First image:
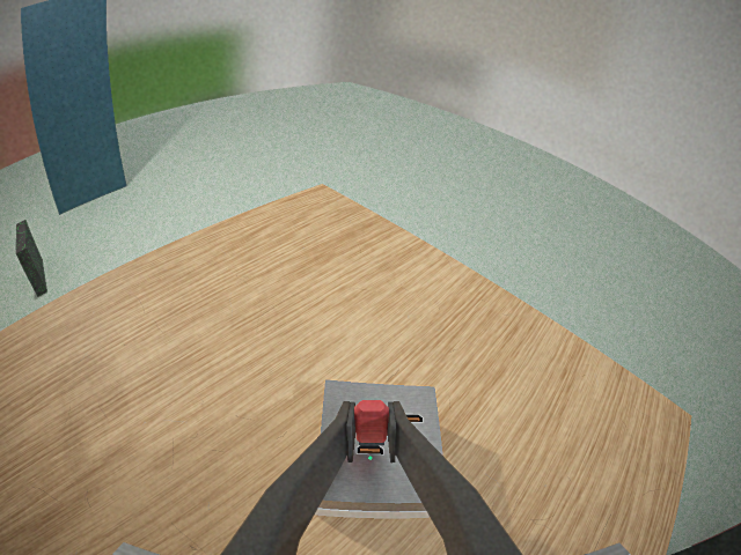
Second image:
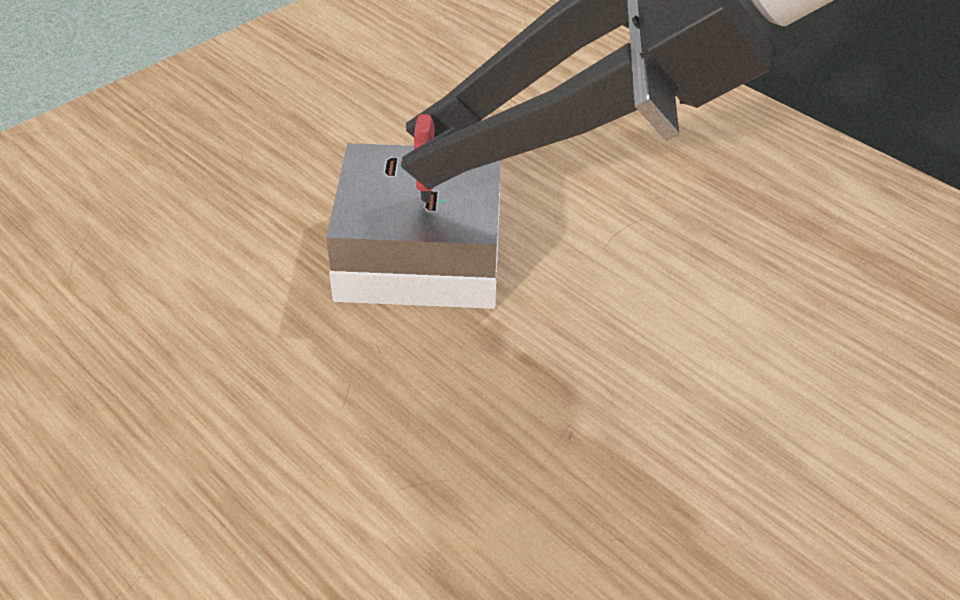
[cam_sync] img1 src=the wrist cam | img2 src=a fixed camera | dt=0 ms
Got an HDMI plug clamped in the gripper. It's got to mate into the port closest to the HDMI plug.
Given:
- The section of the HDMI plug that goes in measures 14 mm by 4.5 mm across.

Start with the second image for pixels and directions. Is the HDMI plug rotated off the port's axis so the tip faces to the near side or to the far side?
Far side
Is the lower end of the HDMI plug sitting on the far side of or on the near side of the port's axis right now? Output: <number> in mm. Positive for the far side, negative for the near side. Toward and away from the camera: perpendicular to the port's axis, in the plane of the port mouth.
0.3
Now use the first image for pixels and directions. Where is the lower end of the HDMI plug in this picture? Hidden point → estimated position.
(371, 442)
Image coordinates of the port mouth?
(370, 449)
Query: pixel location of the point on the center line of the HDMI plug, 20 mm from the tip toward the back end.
(371, 427)
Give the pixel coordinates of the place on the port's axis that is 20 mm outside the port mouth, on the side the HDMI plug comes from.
(374, 435)
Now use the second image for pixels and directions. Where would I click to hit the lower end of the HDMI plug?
(426, 192)
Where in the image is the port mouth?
(431, 201)
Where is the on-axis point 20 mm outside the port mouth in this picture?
(430, 168)
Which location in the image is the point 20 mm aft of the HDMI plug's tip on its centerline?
(425, 162)
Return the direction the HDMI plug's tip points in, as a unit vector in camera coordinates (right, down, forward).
[-0.01, 0.60, 0.80]
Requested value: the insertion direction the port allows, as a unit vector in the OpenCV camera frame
[-0.02, 0.70, 0.72]
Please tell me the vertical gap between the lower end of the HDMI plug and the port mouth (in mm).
5.4 mm
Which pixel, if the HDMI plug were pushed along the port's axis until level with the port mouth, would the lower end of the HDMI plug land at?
(426, 200)
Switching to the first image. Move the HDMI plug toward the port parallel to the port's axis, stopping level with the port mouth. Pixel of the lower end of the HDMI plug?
(370, 446)
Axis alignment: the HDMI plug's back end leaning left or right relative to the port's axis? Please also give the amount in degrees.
Left, 7°
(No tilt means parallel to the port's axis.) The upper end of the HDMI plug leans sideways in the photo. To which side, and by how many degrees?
Left, 7°
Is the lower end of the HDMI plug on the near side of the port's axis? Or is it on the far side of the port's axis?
Far side
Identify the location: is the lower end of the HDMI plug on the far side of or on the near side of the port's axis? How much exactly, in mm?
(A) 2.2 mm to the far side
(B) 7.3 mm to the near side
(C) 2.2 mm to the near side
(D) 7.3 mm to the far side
A
